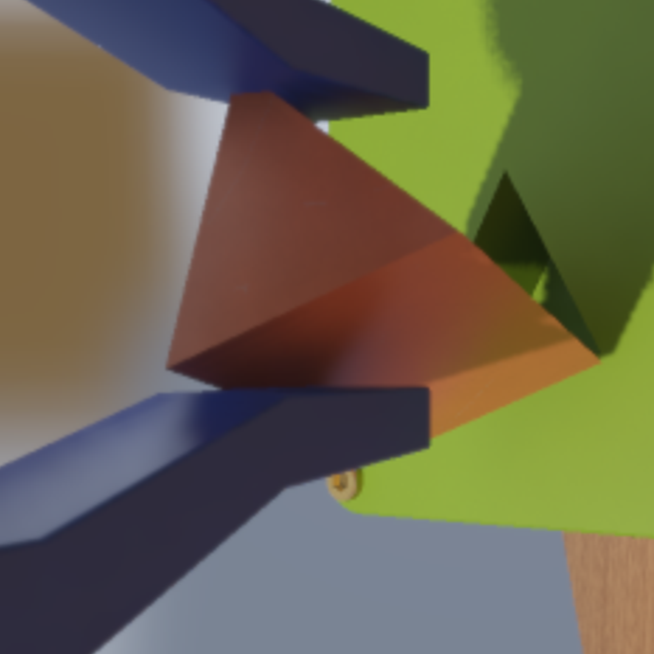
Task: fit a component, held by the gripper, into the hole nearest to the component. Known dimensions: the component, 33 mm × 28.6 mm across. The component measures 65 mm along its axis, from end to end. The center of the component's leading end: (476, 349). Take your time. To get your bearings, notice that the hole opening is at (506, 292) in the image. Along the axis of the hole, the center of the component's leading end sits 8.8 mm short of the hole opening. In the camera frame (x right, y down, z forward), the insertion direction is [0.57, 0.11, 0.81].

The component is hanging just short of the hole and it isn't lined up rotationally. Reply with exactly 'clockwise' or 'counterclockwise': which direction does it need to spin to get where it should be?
clockwise

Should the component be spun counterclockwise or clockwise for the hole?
Clockwise
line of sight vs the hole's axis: 35°
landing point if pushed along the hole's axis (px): (510, 348)
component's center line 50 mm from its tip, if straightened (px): (221, 353)

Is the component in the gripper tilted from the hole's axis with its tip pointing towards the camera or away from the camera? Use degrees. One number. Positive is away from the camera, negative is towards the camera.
18

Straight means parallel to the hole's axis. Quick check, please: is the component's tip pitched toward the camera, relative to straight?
No

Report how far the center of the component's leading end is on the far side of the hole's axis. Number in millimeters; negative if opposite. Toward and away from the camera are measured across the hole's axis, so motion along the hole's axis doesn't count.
-1

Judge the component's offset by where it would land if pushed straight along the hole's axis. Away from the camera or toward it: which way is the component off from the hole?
toward
